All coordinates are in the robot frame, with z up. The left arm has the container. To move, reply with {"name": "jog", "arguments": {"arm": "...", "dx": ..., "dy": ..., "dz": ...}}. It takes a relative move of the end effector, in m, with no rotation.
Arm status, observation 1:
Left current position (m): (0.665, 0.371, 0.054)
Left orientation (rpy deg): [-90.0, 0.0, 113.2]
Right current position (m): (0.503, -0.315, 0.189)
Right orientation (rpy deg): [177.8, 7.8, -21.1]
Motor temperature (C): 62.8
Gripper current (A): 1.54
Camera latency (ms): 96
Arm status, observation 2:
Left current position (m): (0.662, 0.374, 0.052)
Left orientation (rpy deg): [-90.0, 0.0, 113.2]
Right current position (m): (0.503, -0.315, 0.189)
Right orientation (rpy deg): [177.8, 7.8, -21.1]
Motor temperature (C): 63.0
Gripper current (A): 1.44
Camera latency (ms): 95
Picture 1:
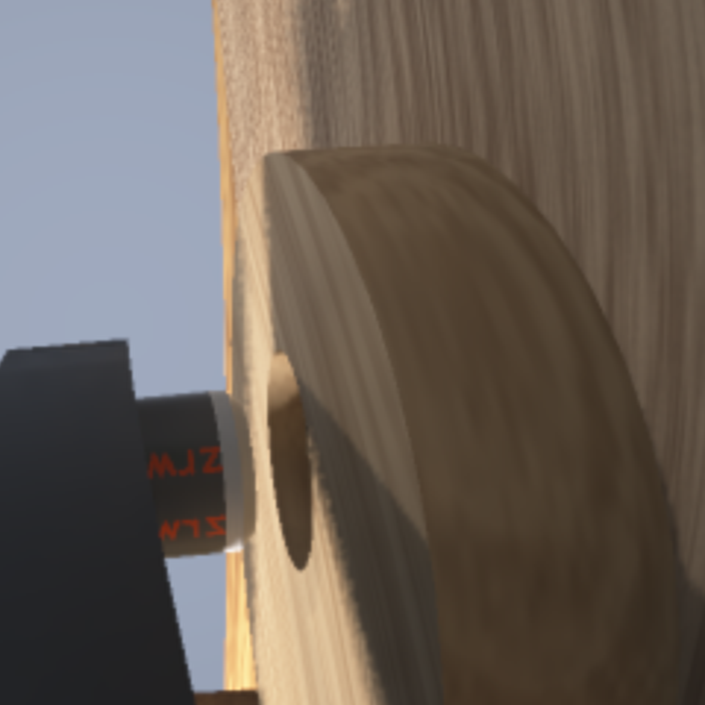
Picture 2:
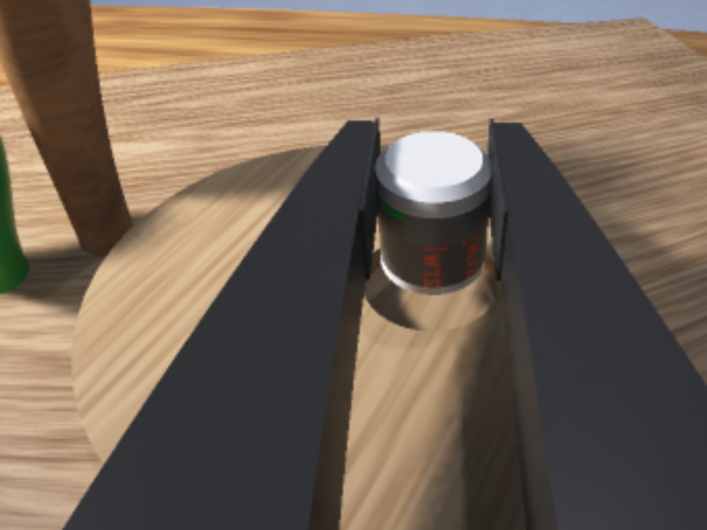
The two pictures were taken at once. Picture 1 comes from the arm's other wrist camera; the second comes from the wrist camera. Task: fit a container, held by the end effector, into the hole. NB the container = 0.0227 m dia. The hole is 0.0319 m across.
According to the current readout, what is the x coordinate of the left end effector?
0.662
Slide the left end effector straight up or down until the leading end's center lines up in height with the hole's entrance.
{"name": "jog", "arguments": {"arm": "left", "dx": 0.000, "dy": 0.000, "dz": -0.006}}
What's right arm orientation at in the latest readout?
[177.8, 7.8, -21.1]
